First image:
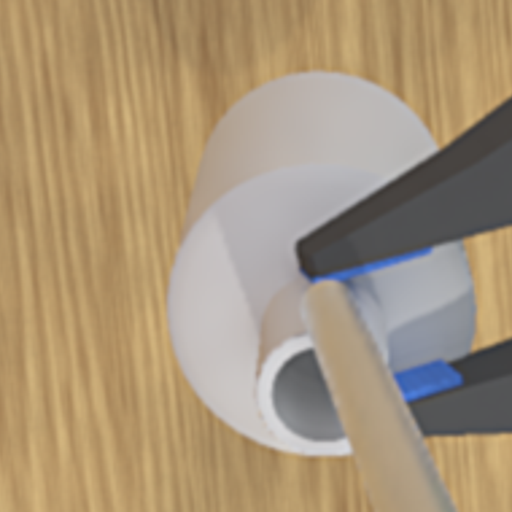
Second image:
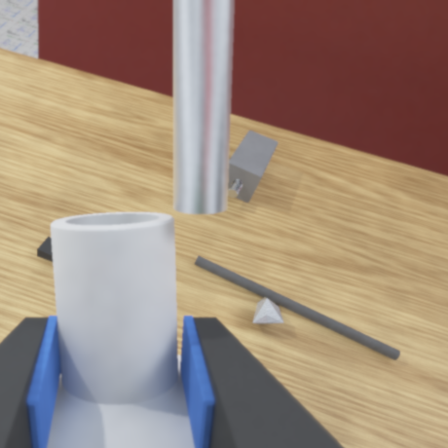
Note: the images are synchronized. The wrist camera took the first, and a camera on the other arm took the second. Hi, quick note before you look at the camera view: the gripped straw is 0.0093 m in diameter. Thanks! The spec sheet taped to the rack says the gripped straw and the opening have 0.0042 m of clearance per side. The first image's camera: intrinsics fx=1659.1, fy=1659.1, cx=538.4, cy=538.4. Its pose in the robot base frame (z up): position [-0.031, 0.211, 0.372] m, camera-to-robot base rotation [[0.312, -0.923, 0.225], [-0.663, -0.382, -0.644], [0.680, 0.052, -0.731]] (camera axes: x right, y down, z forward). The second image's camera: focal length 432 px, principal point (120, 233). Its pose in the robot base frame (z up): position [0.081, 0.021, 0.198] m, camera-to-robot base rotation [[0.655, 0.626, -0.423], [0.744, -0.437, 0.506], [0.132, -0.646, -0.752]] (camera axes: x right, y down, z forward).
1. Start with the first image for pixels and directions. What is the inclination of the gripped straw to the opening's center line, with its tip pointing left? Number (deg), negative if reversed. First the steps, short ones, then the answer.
Tip at (328, 307)
50 mm back along its center line: (372, 411)
If it were straight, that would be at (329, 426)
The difference has a component of 43.5 px right
At about 7.24 px/mm, that's 43.5 / 7.24 = 6.0 mm
Its back end leans asin(6.0 / 50) = 7° that way, so its tip points left
Answer: +7

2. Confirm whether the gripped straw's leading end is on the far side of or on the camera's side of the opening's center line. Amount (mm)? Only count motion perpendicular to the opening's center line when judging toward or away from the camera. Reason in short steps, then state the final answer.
The first image: tip at (328, 307), opening at (323, 395)
The second image: tip at (200, 208), opening at (112, 218)
Let g be the gap along the axis, d the offset away from the first image's camera, and s the offset to the right in the first image
s ≈ 0.9 mm
In the first image it looks -14.5 mm out along the axis: 0.38 g + 0.93 d = -14.5
In the second image it looks 1.2 mm out along the axis: 0.99 g + 0.03 d - 0.11 s = 1.2
Solving: g = 1.8 mm, d = -16.3 mm
Answer: 16.3 mm to the camera's side

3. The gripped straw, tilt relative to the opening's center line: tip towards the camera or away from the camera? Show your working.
Tip at (328, 307)
50 mm back along its center line: (372, 411)
If it were straight, that would be at (329, 426)
The difference has a component of 13.7 px towards the camera
At about 6.64 px/mm, that's 13.7 / 6.64 = 2.1 mm
Its back end leans asin(2.1 / 50) = 2° that way, so its tip points away from the camera
Answer: Away

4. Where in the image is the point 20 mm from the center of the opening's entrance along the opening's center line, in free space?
(323, 442)

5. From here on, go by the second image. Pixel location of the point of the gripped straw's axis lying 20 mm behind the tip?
(202, 88)

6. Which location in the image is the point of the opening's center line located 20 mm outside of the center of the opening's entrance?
(107, 109)

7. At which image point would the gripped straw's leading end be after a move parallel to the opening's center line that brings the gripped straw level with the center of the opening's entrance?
(200, 218)

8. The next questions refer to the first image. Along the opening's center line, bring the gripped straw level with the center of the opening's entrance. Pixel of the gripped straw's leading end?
(328, 303)
